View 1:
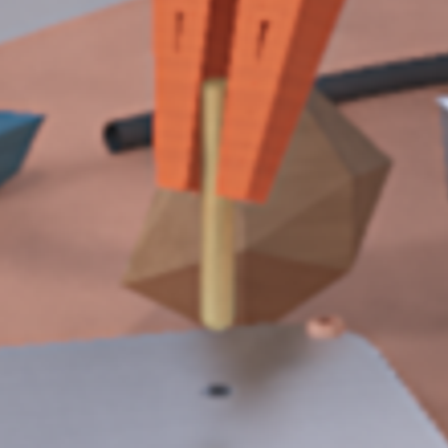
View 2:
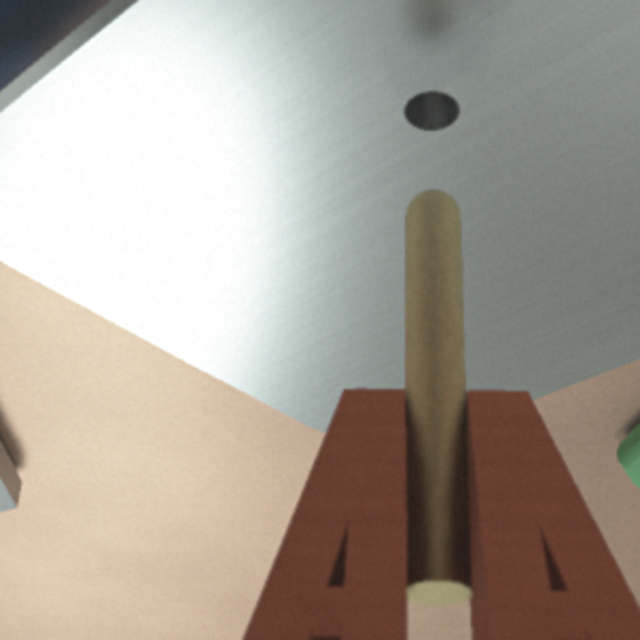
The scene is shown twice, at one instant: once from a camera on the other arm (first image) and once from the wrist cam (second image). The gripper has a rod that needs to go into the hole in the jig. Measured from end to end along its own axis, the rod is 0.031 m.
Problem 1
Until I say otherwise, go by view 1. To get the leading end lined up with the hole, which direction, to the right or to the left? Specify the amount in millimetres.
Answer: 0.0 mm
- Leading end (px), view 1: (217, 328)
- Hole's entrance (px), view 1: (217, 391)
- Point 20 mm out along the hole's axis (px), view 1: (218, 238)
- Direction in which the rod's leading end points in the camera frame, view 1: [0.04, 0.87, 0.49]
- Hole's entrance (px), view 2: (431, 111)
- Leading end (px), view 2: (432, 196)
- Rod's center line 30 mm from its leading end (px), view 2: (437, 585)
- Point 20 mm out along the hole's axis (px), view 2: (434, 328)
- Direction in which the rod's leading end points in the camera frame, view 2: [0.02, -0.86, 0.51]
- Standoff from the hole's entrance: 8.4 mm
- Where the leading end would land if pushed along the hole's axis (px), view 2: (431, 111)
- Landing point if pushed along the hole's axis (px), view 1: (217, 391)
